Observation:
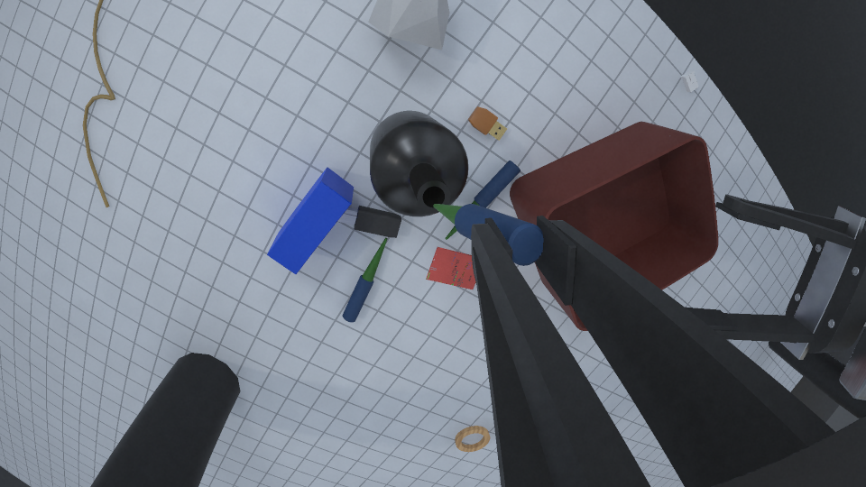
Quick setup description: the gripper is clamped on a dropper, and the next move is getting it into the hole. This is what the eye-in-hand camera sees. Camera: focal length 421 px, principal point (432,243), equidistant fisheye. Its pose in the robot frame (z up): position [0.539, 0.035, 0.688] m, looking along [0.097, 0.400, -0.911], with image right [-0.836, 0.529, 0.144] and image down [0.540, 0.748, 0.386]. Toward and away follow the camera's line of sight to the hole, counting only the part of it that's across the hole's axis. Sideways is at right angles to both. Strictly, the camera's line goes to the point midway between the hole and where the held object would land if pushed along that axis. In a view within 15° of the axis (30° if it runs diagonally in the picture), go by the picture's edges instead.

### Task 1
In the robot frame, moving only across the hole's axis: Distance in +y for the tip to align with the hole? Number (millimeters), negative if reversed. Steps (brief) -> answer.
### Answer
Move right ≈ 1.2 mm, along [-0.99, 0.12, 0.00]
Move away from the camera ≈ -2.5 mm, along [0.12, 0.99, 0.00]
y: 1.2 × 0.12 + -2.5 × 0.99 = -2.3 mm
Answer: -2.3
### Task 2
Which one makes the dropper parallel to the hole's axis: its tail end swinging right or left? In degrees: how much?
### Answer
left, 13°
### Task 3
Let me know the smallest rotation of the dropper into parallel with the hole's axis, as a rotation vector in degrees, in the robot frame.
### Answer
[-2, 14, 0]
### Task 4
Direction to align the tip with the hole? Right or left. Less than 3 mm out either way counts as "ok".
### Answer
ok
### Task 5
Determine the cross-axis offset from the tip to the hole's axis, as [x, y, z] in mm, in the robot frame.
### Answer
[-1.5, -2.3, 0.0]
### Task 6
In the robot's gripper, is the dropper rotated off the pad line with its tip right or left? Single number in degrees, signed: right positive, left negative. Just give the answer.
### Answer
-17
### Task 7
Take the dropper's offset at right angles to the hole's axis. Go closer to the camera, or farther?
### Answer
Closer.
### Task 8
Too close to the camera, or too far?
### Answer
Too far.
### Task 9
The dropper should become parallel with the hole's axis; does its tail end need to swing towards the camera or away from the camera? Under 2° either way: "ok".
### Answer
away
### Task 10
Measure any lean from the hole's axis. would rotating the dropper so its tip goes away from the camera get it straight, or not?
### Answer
no
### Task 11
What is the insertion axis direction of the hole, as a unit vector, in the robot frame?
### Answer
[0.00, 0.00, -1.00]
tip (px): (435,205)
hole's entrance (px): (433,197)
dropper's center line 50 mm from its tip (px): (478,224)
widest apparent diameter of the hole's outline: 22 px
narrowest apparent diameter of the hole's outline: 21 px
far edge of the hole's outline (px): (438,206)
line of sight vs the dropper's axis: 21°
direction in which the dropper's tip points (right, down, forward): [-0.32, -0.22, 0.92]
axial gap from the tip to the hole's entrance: 5.5 mm
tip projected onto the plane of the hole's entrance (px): (433,202)
